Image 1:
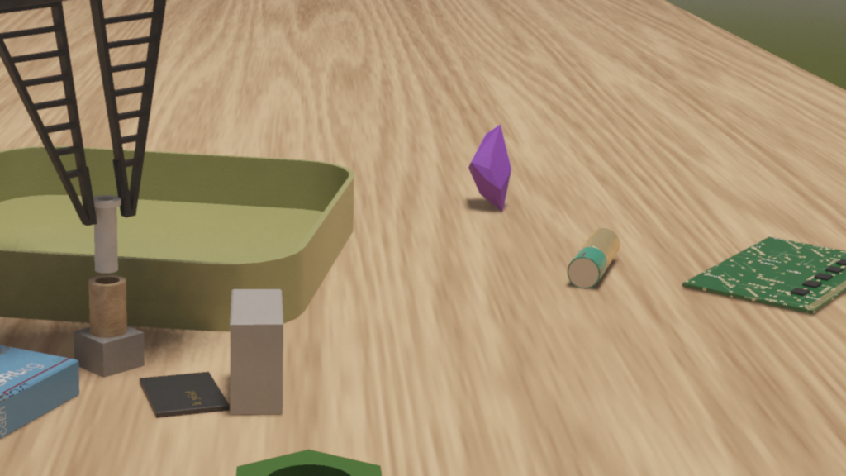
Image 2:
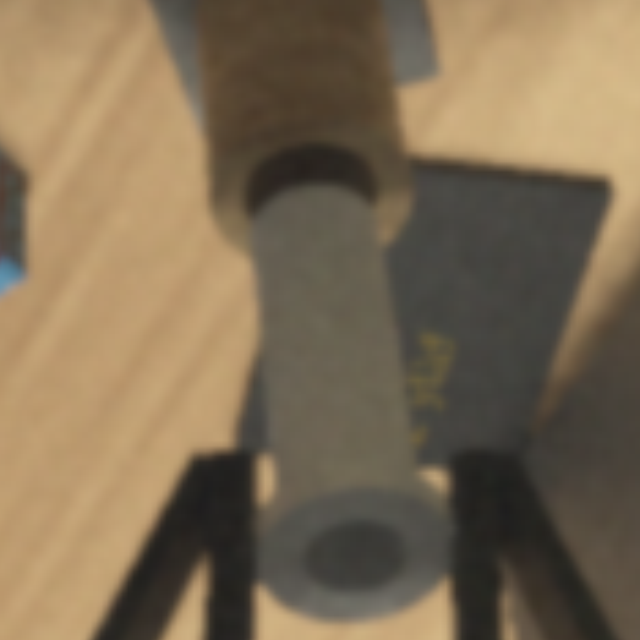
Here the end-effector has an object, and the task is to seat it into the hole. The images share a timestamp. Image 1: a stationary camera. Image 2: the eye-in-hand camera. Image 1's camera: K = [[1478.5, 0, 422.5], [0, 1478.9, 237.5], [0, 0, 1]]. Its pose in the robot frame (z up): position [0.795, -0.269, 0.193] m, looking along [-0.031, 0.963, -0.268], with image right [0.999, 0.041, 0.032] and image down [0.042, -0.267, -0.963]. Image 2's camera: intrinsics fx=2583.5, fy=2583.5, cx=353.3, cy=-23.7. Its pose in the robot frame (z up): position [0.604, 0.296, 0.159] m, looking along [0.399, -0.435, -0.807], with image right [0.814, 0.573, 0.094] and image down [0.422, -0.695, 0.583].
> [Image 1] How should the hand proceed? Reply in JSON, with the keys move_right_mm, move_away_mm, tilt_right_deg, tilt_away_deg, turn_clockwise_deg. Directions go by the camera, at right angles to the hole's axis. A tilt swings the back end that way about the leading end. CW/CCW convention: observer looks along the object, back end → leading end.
{"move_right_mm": 0.2, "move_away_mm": -0.1, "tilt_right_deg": 0, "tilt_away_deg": 0, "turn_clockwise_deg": 0}
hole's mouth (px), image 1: (107,280)
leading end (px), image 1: (106,269)
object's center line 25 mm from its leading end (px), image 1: (105,199)
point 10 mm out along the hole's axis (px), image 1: (106,252)
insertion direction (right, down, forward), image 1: [-0.03, 0.96, 0.27]
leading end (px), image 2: (314,234)
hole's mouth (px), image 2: (311,195)
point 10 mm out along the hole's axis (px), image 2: (325,307)
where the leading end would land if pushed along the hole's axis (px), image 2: (309,193)
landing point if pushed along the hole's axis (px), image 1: (106,280)
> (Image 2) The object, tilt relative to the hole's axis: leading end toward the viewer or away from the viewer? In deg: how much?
0°
